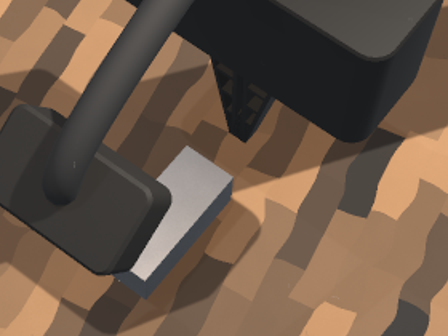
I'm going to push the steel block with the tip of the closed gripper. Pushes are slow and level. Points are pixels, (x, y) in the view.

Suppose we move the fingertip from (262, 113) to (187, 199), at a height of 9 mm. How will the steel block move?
It slides along with almost no turn.
